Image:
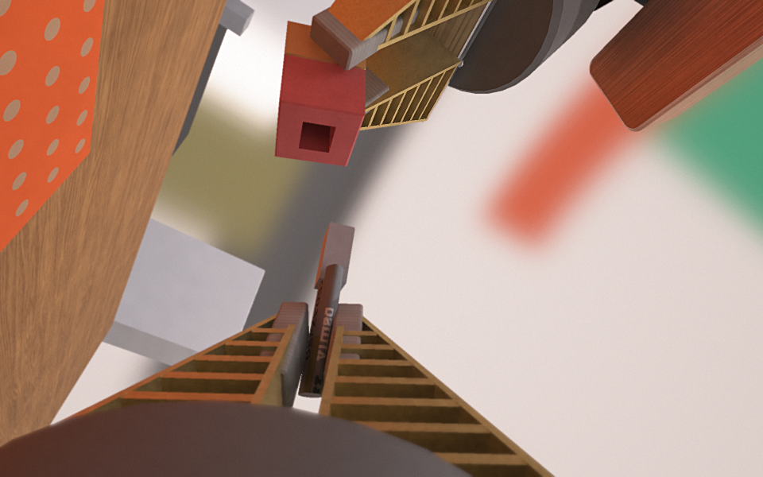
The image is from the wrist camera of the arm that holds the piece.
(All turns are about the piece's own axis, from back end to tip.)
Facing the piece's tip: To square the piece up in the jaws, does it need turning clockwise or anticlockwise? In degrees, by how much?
14 degrees clockwise
